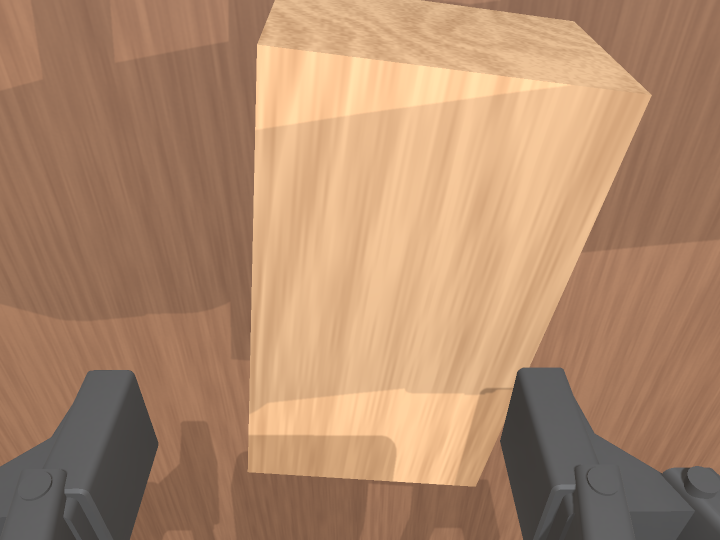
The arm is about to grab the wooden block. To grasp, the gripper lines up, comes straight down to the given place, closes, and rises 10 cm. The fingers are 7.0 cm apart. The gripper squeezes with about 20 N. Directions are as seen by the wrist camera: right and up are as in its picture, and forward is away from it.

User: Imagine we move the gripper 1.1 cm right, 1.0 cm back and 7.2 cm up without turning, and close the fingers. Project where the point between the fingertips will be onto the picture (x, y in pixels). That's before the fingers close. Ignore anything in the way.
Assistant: (390, 17)

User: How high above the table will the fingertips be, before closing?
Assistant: 1.9 cm

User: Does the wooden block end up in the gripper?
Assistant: No.

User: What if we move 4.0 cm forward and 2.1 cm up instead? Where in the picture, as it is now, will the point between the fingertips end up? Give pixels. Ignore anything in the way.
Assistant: (336, 292)

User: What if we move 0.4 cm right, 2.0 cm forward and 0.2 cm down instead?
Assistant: (350, 395)

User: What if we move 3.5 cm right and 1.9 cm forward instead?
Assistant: (486, 388)

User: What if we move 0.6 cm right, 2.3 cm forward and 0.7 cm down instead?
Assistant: (359, 415)

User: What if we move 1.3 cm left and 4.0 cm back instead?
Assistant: (210, 481)

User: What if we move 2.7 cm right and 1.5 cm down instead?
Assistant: (467, 484)
